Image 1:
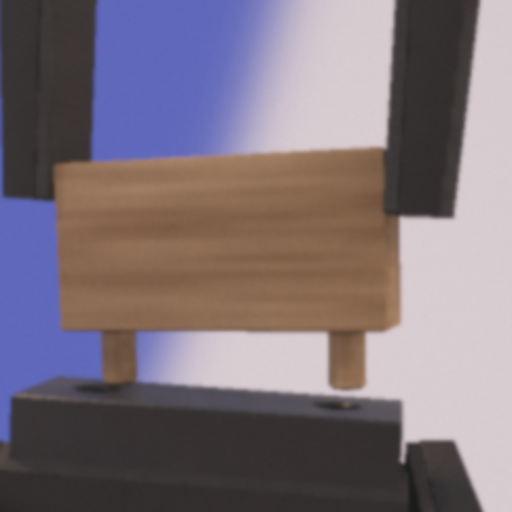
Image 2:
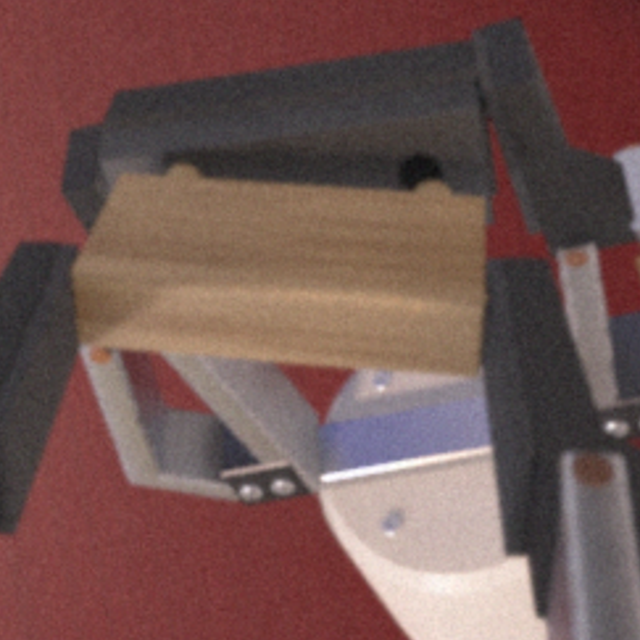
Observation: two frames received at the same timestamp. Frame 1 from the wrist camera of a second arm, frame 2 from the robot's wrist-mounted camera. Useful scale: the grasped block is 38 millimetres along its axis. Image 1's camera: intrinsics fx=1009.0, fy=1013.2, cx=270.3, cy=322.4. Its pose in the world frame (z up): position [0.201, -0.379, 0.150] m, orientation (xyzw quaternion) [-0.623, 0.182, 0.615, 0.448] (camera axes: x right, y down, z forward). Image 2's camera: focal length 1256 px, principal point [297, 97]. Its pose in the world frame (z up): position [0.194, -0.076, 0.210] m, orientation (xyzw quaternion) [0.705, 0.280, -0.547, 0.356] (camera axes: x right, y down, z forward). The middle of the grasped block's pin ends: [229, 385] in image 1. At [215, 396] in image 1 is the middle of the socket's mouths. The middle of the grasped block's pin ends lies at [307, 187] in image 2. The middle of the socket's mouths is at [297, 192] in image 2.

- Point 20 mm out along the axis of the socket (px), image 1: [220, 278]
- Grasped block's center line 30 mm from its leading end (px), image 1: [224, 207]
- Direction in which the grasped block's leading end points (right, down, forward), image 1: [0.02, 1.00, 0.08]
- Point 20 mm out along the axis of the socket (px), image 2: [290, 257]
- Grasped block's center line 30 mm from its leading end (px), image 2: [282, 292]
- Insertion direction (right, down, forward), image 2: [0.06, -0.43, 0.90]
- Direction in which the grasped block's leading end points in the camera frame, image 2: [0.13, -0.44, 0.89]
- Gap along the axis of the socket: 0.18 cm
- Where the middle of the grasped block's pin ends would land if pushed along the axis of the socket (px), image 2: [308, 182]
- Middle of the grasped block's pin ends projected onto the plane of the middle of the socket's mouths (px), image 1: [229, 396]
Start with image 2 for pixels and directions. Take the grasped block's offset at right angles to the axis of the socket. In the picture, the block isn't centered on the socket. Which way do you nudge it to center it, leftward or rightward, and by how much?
Leftward, 1.6 mm
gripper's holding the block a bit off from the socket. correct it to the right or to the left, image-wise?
to the left
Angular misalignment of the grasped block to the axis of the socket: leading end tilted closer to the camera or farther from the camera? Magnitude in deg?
Closer, 1°
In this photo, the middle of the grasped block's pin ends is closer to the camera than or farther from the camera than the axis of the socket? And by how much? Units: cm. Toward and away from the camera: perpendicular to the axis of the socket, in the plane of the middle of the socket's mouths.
Closer, 0.22 cm
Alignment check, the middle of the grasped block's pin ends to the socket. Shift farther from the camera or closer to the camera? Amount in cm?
Farther, 0.22 cm
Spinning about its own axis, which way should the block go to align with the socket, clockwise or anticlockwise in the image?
It should go anticlockwise.
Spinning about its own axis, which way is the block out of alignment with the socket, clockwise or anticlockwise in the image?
It's out clockwise.
